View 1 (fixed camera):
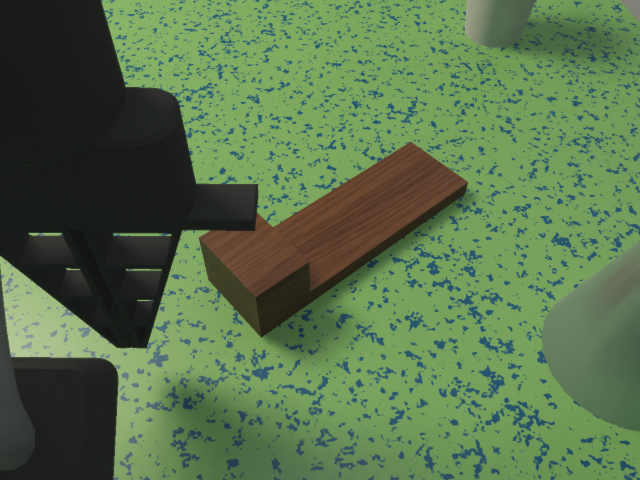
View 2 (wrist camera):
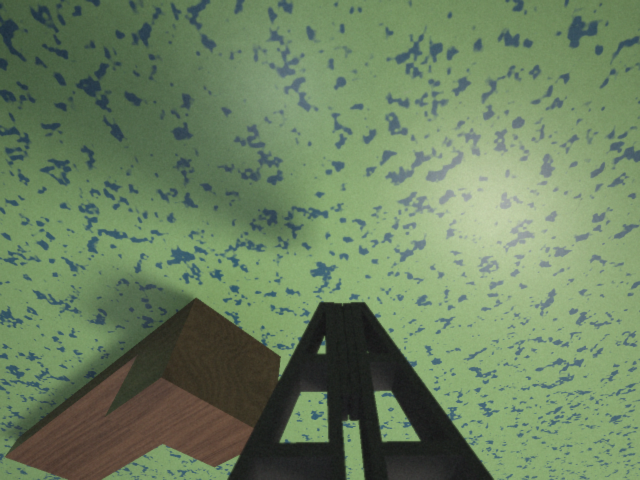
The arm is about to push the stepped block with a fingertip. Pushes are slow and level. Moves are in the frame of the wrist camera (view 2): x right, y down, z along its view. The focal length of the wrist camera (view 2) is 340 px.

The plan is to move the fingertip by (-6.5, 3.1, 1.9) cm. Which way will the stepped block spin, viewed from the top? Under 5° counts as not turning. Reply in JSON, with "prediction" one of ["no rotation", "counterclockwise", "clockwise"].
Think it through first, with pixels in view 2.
The push goes from (341, 315) to (154, 391).
In view 2, it goes mostly left.
The center of mass is at (152, 405). Projected to the push's height, it's at (137, 441).
The push's line passes above the center of mass.
Pushing left, above the center of mass, turns it counterclockwise.
Answer: {"prediction": "counterclockwise"}

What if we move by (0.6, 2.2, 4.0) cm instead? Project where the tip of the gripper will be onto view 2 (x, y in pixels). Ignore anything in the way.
(348, 346)

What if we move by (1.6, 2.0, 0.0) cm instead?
(395, 381)

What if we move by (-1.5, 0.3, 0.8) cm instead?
(294, 318)

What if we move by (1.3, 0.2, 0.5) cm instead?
(383, 317)

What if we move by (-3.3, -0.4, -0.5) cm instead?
(225, 306)

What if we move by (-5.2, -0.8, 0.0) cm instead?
(167, 287)

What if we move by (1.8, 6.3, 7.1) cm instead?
(368, 407)
